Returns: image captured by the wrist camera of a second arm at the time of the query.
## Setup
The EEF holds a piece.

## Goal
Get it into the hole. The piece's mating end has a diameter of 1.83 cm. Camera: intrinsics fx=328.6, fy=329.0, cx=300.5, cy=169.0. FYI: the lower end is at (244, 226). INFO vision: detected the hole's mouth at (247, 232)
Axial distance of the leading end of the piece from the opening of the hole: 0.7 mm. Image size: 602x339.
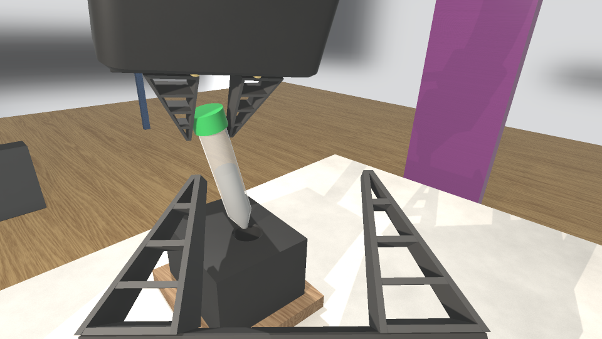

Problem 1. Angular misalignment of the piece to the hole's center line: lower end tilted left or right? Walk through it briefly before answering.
Lower end at (244, 226)
50 mm back along its center line: (227, 174)
If it were straight, that would be at (242, 168)
The difference has a component of 15.6 px left
At about 1.43 px/mm, that's 15.6 / 1.43 = 10.9 mm
Its upper end leans asin(10.9 / 50) = 13° that way, so its lower end points right
So: right
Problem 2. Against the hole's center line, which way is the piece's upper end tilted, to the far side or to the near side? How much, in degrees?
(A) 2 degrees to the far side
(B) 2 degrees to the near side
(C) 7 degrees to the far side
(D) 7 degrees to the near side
D
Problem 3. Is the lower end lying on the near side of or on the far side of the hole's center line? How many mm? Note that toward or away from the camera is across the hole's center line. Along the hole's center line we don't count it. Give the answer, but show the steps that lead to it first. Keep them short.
Lower end at (244, 226), hole at (247, 232)
Gap along the axis ≈ 0.7 mm
Pushed straight in, it lands at (244, 227)
Its miss has a component of 4.4 px to the far side
Scale that way ≈ 0.74 px/mm
Offset = 4.4 / 0.74 = 5.9 mm
So: 5.9 mm to the far side
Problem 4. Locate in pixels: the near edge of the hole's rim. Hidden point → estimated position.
(248, 240)
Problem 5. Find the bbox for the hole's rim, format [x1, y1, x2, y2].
[233, 224, 261, 240]
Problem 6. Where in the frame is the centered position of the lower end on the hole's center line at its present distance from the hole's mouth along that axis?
(247, 231)
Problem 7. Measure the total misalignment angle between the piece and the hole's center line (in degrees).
15
